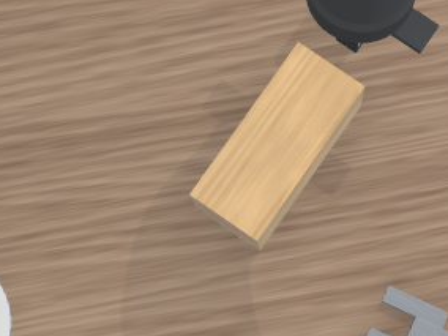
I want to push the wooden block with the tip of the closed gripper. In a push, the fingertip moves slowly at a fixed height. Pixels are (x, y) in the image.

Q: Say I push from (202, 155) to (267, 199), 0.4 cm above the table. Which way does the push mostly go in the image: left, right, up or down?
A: right

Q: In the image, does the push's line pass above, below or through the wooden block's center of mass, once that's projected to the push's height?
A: Below it

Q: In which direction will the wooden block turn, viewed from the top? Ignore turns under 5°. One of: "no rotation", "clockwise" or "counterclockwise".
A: counterclockwise
